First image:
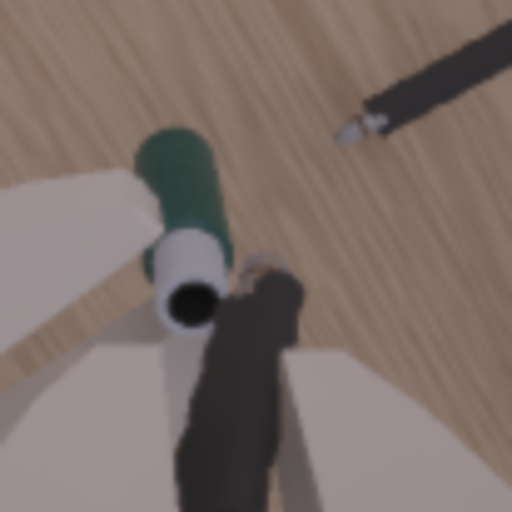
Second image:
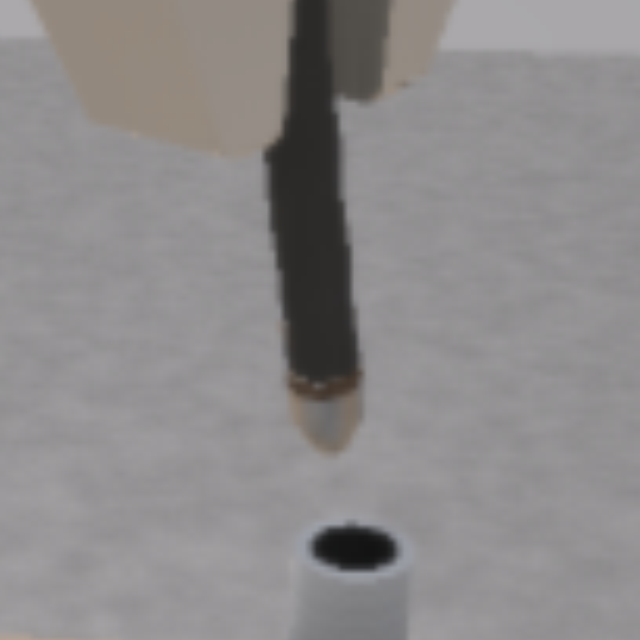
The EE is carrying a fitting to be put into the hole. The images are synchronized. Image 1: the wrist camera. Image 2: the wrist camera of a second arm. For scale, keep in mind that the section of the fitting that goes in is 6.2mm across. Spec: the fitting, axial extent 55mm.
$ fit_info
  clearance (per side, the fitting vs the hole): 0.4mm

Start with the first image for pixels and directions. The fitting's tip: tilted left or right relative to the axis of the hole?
Right
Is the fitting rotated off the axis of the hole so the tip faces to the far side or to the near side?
Far side
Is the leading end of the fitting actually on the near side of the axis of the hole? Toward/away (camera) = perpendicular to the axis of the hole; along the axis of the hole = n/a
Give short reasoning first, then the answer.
The first image: tip at [269, 261], hole at [194, 304]
The second image: tip at [331, 444], hole at [354, 547]
Let g be the gap along the axis, d the offset away from the first image's camera, and s the offset to the right in the first image
s ≈ 10.2 mm
In the first image it looks -4.1 mm out along the axis: 0.51 g + 0.86 d - 0.04 s = -4.1
In the second image it looks 8.4 mm out along the axis: 0.86 g - 0.16 d + 0.49 s = 8.4
Solving: g = 2.8 mm, d = -6.0 mm
Answer: Yes
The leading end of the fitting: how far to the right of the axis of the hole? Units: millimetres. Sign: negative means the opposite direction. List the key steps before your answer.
Tip at [269, 261], hole at [194, 304]
Gap along the axis ≈ 2.9 mm
Pushed straight in, it lands at [266, 249]
Its miss has a component of 81.4 px right
Scale that way ≈ 8.0 px/mm
Offset = 81.4 / 8.0 = 10.2 mm
Answer: 10.2
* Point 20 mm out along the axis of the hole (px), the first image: [206, 393]
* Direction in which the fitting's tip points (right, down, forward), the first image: [0.24, -0.42, 0.87]
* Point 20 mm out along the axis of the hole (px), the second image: [369, 314]
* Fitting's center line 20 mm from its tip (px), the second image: [309, 240]
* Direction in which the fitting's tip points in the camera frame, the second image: [0.15, 0.78, 0.61]
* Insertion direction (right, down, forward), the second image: [0.00, 0.88, 0.48]
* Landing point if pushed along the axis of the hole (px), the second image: [329, 475]
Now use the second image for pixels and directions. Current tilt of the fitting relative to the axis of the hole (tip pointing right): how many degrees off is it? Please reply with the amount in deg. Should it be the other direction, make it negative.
7
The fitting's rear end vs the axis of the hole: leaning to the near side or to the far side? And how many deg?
11° to the near side
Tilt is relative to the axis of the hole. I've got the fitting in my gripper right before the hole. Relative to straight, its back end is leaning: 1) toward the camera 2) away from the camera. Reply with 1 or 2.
1
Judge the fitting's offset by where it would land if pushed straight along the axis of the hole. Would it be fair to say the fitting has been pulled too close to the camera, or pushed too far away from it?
pushed
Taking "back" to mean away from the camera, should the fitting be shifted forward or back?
forward
